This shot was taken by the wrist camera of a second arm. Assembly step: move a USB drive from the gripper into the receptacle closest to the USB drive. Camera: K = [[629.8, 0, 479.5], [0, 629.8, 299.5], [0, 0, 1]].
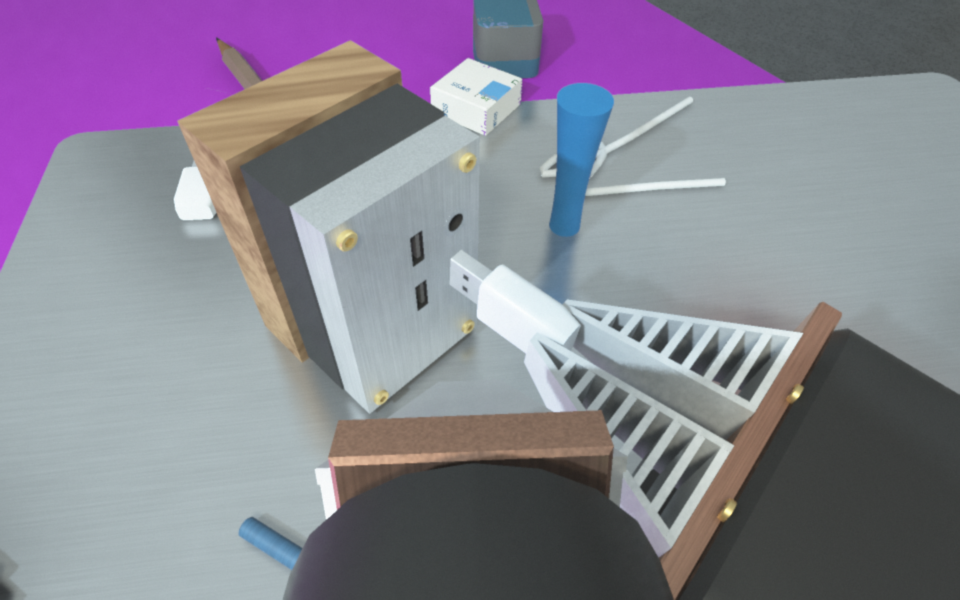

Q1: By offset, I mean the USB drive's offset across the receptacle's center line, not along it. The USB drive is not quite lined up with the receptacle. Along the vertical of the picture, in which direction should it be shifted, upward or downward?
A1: Downward

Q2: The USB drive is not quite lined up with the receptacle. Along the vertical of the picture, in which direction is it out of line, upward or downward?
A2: Upward

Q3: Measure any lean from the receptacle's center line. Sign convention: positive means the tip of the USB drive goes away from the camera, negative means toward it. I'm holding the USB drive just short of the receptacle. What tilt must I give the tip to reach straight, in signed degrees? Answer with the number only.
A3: 7

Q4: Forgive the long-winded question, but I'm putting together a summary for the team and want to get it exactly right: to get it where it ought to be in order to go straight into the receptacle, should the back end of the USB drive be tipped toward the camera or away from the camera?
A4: Toward

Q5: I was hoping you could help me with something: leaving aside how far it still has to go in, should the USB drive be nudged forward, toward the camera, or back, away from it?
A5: back

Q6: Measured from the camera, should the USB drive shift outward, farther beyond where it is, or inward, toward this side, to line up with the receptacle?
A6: Outward

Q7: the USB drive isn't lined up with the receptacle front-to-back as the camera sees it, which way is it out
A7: forward, toward the camera
